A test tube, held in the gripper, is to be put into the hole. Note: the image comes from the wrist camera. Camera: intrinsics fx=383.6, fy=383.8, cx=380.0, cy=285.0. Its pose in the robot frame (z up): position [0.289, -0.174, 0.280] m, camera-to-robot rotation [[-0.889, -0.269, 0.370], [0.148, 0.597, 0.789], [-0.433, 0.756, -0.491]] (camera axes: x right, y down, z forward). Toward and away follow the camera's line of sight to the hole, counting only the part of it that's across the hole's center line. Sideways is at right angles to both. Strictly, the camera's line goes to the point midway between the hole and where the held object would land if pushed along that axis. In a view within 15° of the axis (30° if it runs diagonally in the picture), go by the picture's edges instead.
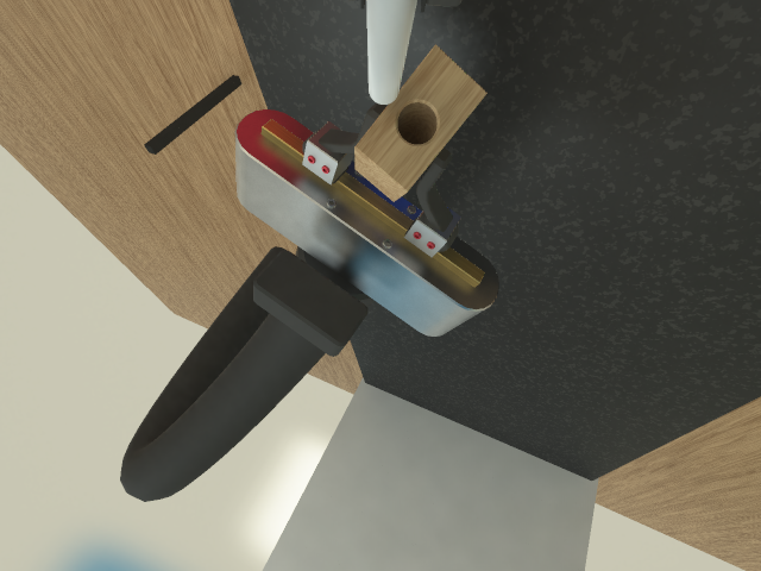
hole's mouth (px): (417, 123)
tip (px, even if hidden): (383, 89)
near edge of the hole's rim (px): (410, 142)
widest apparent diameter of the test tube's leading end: 29 px
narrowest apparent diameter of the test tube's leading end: 27 px
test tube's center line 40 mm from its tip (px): (389, 22)
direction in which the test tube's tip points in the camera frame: [-0.02, -0.15, 0.99]
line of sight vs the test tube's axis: 18.7°
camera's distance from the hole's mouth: 13.8 cm
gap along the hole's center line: 2.9 mm
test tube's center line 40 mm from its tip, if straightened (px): (396, 23)
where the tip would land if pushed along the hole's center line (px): (383, 92)
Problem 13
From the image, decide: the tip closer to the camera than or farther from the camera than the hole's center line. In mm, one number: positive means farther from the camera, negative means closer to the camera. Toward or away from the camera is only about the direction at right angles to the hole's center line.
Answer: 4.6
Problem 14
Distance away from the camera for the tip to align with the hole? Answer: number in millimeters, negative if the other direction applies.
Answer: -4.6
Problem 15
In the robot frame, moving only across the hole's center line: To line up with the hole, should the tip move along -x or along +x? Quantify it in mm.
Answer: -x, 11.8 mm
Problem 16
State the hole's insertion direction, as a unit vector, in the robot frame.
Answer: [0.46, 0.68, -0.57]
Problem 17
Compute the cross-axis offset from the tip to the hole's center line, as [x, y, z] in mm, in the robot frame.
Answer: [-11.8, 8.6, 0.8]
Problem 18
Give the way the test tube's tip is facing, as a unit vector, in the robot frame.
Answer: [0.43, 0.69, -0.59]
